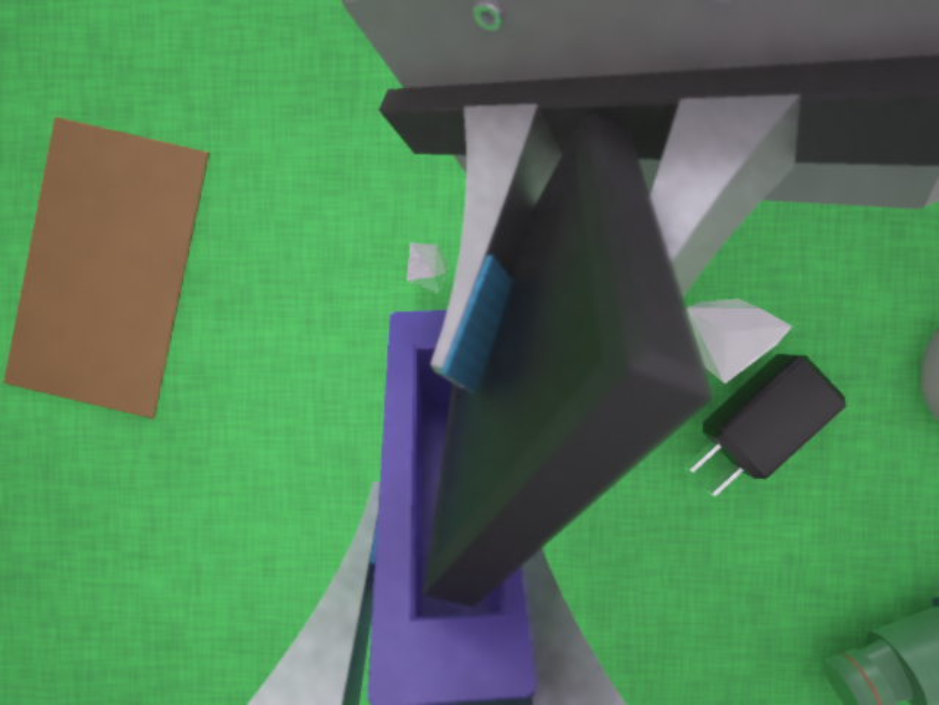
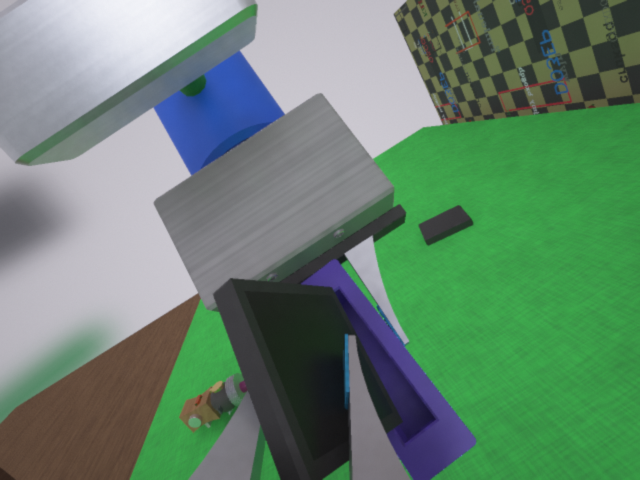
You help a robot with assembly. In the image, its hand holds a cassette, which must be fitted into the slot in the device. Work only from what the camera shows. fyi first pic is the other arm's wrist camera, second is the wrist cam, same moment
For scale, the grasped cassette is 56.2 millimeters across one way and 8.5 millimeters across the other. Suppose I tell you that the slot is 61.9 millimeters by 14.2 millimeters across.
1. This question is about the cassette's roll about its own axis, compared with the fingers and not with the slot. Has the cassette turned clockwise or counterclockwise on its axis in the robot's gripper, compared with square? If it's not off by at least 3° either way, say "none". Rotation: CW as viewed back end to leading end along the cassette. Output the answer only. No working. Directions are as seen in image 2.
Counterclockwise
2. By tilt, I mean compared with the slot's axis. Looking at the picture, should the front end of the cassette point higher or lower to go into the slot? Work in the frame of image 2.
lower
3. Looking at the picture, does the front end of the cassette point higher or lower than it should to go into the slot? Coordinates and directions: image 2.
higher
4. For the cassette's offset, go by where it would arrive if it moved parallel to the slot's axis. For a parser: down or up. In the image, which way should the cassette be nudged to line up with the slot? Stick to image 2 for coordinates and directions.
down
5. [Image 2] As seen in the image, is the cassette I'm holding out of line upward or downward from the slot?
upward
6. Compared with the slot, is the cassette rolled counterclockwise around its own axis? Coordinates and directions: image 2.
No
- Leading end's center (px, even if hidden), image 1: (461, 457)
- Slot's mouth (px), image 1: (450, 453)
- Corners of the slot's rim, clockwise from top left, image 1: (416, 346), (475, 344), (500, 610), (414, 615)
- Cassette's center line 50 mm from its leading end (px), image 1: (597, 262)
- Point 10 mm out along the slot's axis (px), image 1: (449, 424)
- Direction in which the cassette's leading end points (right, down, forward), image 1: [-0.38, 0.63, 0.67]
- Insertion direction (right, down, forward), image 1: [-0.01, 0.68, 0.74]
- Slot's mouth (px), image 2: (368, 358)
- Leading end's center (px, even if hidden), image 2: (357, 353)
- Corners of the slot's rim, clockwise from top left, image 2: (312, 308), (338, 288), (436, 419), (404, 443)
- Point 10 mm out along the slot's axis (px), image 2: (364, 355)
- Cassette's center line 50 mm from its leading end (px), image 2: (274, 372)
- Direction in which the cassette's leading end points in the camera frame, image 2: [0.54, 0.14, 0.83]
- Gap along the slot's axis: 3 mm
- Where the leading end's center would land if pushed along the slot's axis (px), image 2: (359, 354)
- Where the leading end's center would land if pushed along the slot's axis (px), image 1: (461, 467)
